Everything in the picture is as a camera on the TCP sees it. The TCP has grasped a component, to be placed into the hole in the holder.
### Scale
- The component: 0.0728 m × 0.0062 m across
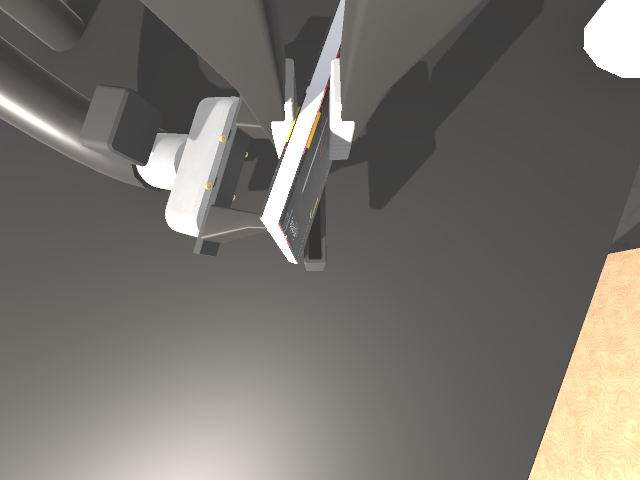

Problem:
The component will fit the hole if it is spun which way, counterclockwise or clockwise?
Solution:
counterclockwise
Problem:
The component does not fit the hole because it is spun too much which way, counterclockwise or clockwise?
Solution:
clockwise
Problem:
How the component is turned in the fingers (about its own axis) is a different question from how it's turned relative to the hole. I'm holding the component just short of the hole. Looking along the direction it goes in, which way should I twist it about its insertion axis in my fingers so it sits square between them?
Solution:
Counterclockwise
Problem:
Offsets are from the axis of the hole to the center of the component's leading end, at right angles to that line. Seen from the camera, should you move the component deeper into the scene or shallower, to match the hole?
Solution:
Deeper
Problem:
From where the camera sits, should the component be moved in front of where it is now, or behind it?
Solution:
behind
